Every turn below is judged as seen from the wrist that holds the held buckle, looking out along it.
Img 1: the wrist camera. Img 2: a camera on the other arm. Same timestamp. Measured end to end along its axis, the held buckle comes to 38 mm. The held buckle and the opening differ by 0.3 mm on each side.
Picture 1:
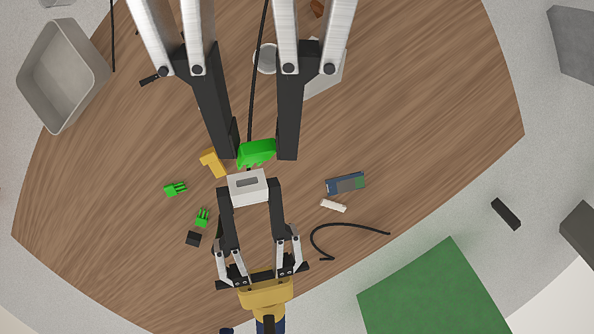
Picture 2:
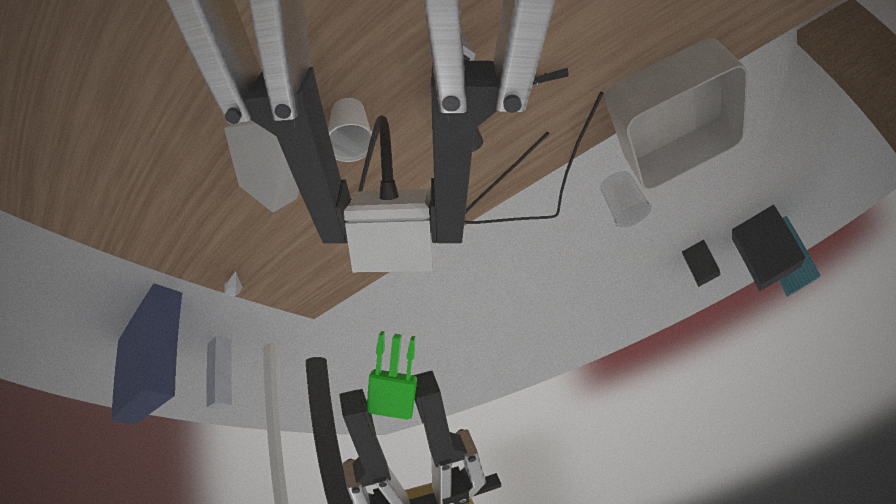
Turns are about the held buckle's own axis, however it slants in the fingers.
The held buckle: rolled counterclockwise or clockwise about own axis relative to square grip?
Counterclockwise
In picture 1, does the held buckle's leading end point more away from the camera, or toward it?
Away
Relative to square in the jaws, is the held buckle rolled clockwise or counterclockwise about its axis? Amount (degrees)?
Counterclockwise, 17°
